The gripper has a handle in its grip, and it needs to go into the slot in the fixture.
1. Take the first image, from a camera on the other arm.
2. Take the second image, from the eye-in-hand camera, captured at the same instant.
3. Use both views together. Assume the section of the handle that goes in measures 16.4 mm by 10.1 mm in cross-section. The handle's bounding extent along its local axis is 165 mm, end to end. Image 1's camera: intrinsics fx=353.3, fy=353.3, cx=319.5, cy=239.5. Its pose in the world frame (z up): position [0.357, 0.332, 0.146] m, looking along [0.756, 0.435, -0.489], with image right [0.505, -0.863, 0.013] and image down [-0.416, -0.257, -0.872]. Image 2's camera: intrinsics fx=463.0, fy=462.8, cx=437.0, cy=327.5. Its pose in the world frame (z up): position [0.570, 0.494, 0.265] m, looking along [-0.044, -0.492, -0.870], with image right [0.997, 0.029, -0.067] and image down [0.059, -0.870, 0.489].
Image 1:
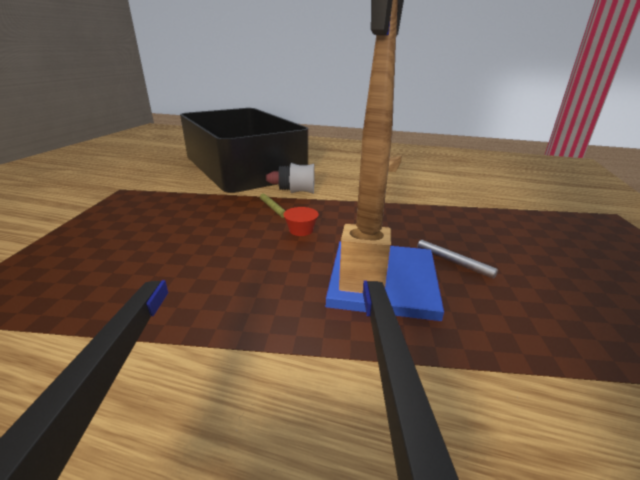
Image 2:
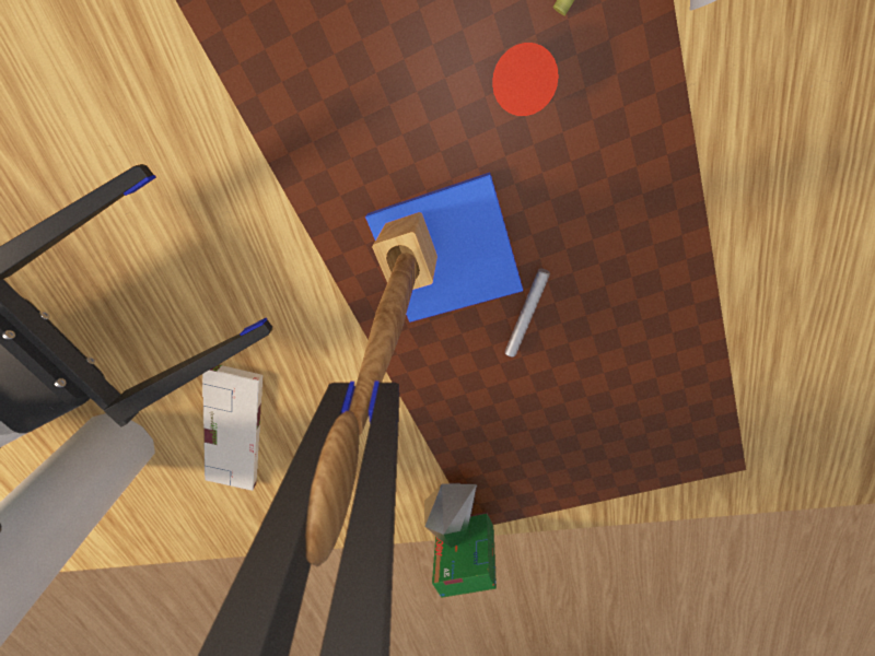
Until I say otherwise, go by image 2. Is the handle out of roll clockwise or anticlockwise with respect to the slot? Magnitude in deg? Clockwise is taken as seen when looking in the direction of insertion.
19° clockwise
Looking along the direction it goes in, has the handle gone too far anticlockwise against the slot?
No
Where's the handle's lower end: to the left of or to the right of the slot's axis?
right
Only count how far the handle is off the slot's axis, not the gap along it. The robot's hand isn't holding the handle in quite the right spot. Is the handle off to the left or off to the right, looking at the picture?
It's off to the right.
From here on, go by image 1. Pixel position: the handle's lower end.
(368, 232)
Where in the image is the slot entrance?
(366, 234)
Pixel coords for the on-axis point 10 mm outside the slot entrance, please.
(367, 219)
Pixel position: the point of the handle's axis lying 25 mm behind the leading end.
(371, 195)
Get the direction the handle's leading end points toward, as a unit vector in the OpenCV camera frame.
[-0.01, 0.87, 0.49]
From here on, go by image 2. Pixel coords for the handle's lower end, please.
(407, 265)
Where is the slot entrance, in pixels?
(403, 264)
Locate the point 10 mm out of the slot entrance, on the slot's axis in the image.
(400, 272)
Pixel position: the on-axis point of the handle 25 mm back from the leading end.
(401, 284)
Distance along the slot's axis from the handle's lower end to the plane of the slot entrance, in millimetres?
0.2 mm
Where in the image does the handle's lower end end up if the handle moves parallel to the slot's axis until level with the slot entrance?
(407, 265)
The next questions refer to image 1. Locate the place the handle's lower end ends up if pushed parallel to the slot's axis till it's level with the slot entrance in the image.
(368, 232)
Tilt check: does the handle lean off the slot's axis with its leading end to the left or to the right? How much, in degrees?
0°
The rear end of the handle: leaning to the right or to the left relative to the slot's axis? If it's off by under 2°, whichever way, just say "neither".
neither
